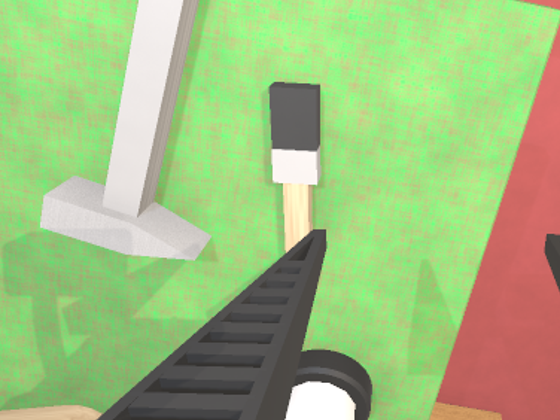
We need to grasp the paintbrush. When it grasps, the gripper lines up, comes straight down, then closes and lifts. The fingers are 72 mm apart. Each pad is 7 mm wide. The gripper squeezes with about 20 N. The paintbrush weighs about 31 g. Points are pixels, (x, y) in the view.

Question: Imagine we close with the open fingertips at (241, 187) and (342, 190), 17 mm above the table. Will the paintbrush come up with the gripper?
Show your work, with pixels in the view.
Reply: Way in: clear.
Between the pads: nothing. They close 4 mm short of it.
Answer: No.
